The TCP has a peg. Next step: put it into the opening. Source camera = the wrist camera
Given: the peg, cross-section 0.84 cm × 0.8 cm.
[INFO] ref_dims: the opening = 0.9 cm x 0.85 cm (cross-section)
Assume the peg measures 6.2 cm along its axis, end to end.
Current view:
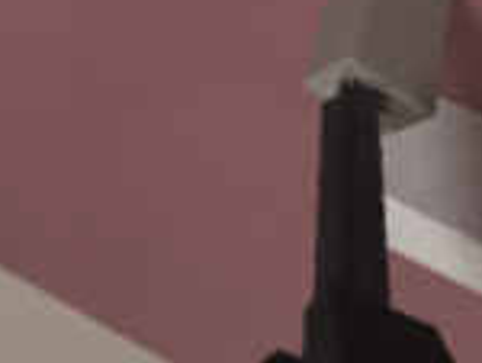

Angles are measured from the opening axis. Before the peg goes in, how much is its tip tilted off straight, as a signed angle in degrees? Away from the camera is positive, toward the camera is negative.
+24°
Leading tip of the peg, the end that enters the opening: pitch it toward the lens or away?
Toward the lens
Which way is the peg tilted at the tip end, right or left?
Left
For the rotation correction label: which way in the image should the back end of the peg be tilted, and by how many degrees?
Left, 10°
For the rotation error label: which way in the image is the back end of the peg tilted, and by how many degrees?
Right, 10°
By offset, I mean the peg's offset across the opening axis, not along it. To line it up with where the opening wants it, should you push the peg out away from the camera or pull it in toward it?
Push out
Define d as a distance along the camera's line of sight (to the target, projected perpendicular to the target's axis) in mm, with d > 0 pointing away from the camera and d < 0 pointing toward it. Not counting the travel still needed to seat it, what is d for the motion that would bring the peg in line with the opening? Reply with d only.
3.8
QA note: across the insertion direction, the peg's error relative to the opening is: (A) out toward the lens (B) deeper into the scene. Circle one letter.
A
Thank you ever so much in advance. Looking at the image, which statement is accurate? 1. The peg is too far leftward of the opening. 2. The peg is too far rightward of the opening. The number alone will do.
1
